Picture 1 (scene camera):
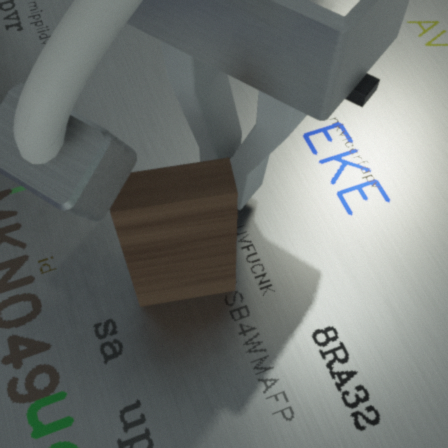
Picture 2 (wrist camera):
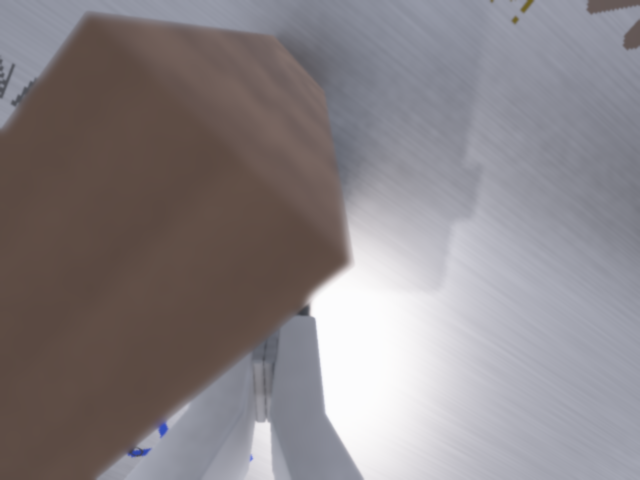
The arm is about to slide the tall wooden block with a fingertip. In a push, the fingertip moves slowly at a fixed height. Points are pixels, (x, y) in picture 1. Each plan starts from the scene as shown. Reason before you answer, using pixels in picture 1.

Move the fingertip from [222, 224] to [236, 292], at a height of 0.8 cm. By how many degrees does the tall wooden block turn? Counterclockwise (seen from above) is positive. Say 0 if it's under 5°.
Center of mass: [179, 240]
Looking along the push, its line passes 2.2 cm left of the center of mass.
Pushing on the left turns it clockwise.
Answer: -55

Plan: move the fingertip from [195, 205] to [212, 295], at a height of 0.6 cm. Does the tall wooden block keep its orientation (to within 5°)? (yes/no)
Center of mass: [179, 240]
Looking along the push, its line passes 1.1 cm left of the center of mass.
Pushing on the left turns it clockwise.
Answer: no
